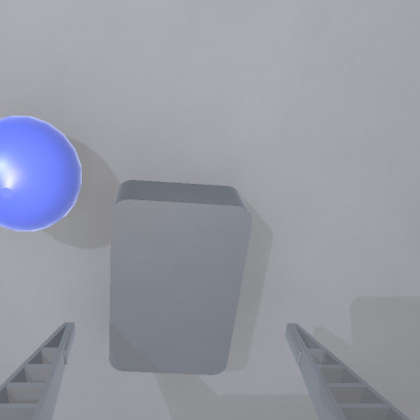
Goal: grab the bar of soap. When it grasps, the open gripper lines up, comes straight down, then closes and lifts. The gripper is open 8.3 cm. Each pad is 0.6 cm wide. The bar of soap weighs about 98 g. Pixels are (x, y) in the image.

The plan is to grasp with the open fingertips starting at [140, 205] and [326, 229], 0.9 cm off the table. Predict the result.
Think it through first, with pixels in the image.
Way in: a finger hits the bar of soap at [136, 226].
Answer: A finger hits the bar of soap on the way in.
